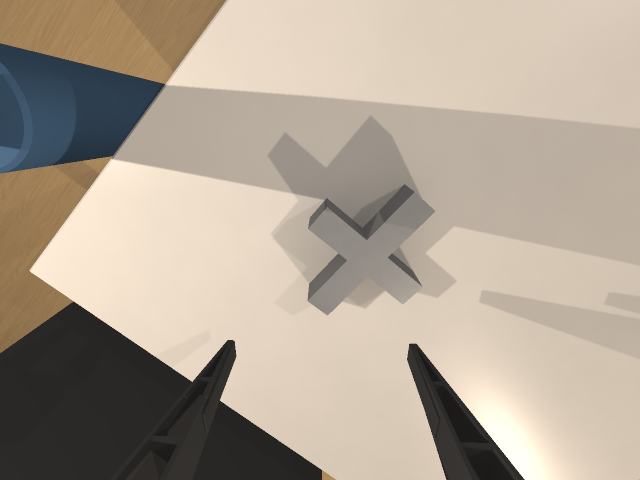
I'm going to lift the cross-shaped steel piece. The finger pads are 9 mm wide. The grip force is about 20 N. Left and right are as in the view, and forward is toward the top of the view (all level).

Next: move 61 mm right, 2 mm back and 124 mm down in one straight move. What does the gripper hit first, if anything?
The cross-shaped steel piece

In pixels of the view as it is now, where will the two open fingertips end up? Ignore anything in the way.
(348, 247) and (442, 249)

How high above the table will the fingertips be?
1 mm

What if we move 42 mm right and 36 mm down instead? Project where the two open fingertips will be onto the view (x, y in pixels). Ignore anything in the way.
(326, 304) and (465, 307)

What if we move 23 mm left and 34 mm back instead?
(197, 401) and (355, 404)

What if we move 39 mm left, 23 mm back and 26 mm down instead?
(183, 347) and (322, 350)

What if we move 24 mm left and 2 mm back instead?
(184, 351) and (355, 354)

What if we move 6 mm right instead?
(248, 348) and (420, 351)

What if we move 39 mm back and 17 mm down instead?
(251, 383) and (392, 386)

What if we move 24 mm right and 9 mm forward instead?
(287, 333) and (464, 336)

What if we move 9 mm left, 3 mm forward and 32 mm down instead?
(235, 302) and (377, 305)
